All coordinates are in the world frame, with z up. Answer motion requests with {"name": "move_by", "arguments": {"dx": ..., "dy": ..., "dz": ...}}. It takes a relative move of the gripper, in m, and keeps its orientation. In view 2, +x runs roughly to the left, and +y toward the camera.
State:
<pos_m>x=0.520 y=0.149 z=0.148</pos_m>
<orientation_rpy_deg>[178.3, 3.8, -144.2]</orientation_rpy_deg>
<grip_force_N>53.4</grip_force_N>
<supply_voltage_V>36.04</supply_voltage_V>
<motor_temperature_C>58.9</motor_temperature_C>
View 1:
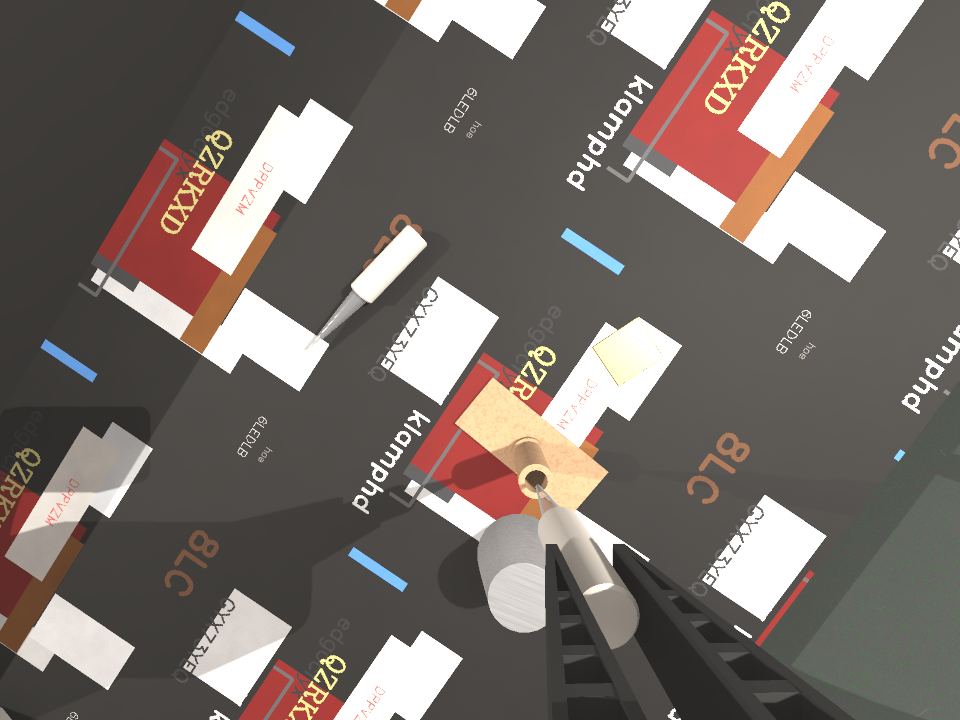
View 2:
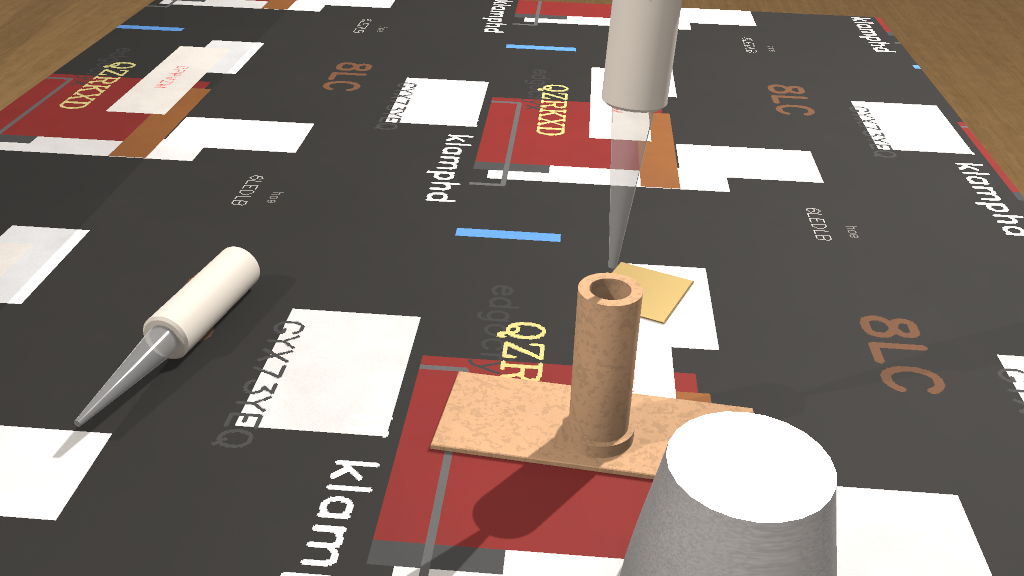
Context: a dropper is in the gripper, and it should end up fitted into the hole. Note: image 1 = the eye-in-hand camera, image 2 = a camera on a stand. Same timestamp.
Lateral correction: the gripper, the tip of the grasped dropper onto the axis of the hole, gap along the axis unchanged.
{"name": "move_by", "arguments": {"dx": 0.000, "dy": 0.000, "dz": 0.000}}
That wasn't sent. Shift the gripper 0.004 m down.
{"name": "move_by", "arguments": {"dx": 0.000, "dy": 0.000, "dz": -0.004}}
